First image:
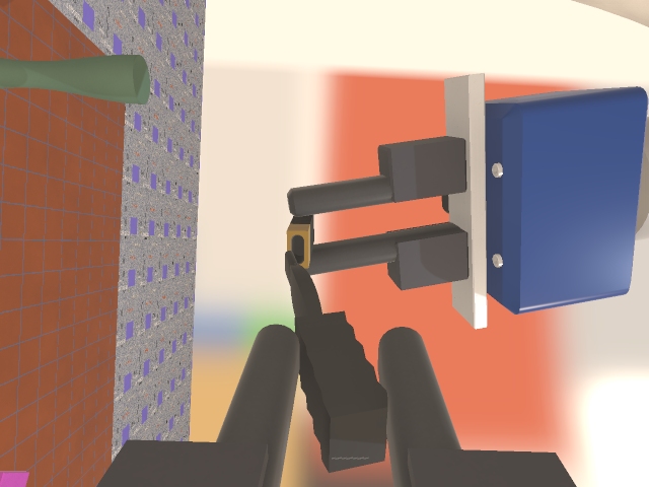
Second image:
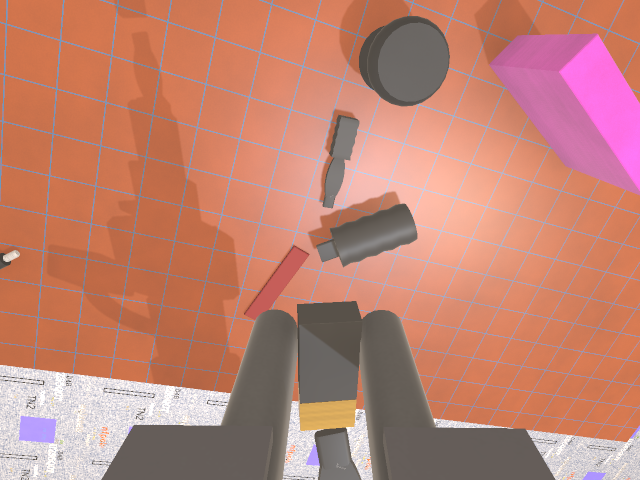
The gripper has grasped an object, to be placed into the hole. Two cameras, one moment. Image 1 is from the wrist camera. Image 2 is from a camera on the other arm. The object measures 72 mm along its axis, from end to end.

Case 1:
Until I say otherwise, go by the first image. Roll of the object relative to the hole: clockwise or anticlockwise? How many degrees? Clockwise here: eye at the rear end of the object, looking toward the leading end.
0 deg
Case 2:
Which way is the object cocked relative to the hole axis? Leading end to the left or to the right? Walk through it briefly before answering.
Leading end at (289, 262)
50 mm back along its center line: (328, 362)
If it were straight, that would be at (262, 338)
The difference has a component of 71.3 px to the right
At about 4.53 px/mm, that's 71.3 / 4.53 = 15.7 mm
Its rear end leans asin(15.7 / 50) = 18° that way, so its leading end points to the left
=> Left
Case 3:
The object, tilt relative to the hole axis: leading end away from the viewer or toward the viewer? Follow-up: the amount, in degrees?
Toward, 3 deg
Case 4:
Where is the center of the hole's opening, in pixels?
(297, 249)
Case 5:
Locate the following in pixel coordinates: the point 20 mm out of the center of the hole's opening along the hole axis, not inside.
(291, 270)
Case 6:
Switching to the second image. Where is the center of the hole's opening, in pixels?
(325, 416)
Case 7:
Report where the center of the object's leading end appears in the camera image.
(330, 431)
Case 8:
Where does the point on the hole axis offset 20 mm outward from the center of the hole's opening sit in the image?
(324, 466)
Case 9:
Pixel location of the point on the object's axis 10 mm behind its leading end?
(336, 463)
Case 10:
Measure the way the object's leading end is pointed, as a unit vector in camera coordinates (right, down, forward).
[-0.16, -0.96, -0.22]
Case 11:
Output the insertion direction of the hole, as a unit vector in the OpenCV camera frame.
[0.01, -0.88, -0.47]
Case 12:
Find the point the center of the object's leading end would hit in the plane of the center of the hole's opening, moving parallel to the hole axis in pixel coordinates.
(331, 409)
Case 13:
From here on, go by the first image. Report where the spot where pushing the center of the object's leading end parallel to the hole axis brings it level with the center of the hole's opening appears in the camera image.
(291, 254)
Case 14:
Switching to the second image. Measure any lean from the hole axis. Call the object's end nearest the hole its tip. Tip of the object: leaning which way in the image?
Left
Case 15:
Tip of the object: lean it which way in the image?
Right
